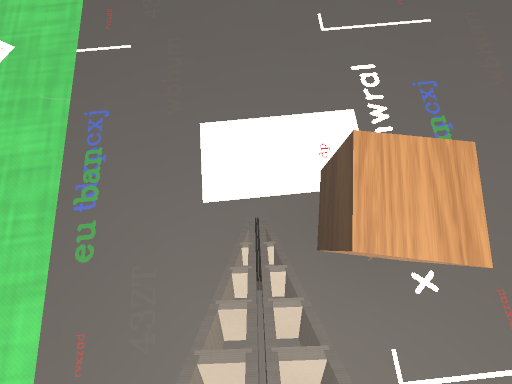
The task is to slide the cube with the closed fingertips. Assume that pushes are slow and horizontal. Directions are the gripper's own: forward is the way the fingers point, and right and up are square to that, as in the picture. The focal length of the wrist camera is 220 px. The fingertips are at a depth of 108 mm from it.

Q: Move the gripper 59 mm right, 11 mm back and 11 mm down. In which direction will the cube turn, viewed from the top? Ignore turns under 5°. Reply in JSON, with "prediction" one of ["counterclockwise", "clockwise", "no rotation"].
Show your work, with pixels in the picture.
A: The push goes from (256, 221) to (382, 249).
In the picture, it goes mostly right.
The center of mass is at (382, 205). Projected to the push's height, it's at (372, 209).
The push's line passes below the center of mass.
Pushing right, below the center of mass, turns it counterclockwise.
Answer: {"prediction": "counterclockwise"}
